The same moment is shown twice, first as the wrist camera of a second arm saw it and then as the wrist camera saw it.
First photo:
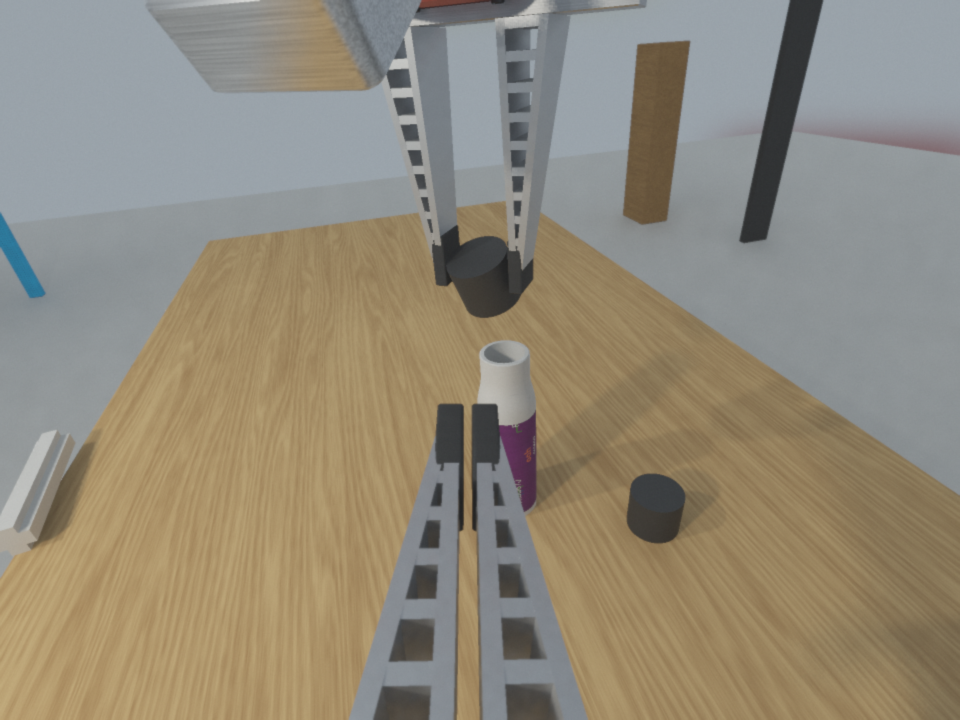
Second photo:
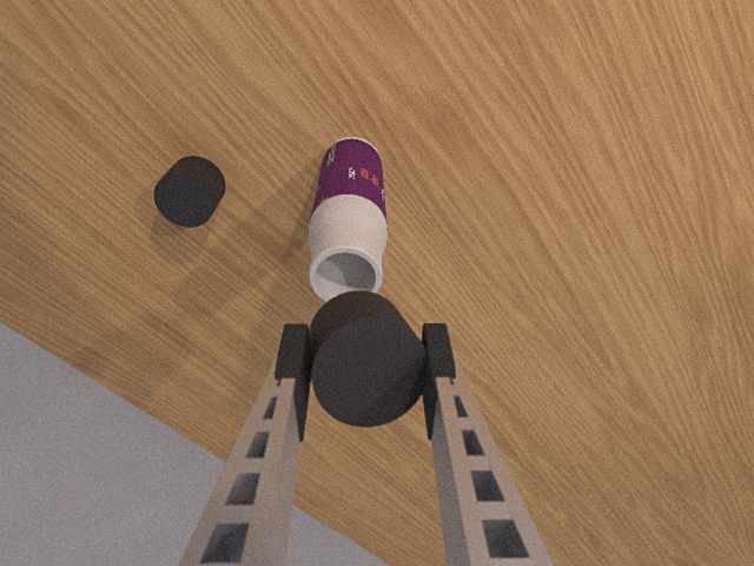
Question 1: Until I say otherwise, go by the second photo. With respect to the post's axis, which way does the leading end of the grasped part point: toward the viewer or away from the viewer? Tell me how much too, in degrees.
away, 21°
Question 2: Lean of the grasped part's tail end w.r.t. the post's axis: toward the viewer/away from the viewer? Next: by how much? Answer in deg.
toward, 21°
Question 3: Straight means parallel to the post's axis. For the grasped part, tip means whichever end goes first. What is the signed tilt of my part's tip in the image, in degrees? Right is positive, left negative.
-8°
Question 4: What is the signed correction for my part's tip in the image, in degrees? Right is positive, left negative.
8°
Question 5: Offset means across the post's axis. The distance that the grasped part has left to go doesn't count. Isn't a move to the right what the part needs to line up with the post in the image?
No
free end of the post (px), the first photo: [504, 352]
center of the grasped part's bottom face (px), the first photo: [493, 296]
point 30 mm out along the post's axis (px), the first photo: [502, 302]
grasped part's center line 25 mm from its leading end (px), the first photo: [477, 259]
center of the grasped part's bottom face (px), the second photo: [357, 337]
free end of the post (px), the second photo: [345, 278]
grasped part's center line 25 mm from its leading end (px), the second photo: [370, 371]
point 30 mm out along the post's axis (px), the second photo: [342, 331]
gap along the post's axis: 32.7 mm
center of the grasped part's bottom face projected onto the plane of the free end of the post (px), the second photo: [358, 279]
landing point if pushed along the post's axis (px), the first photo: [496, 350]
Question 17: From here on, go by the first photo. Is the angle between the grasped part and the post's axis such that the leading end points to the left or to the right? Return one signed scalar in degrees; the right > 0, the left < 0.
16
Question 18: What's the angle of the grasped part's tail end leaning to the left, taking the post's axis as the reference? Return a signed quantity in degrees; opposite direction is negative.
16
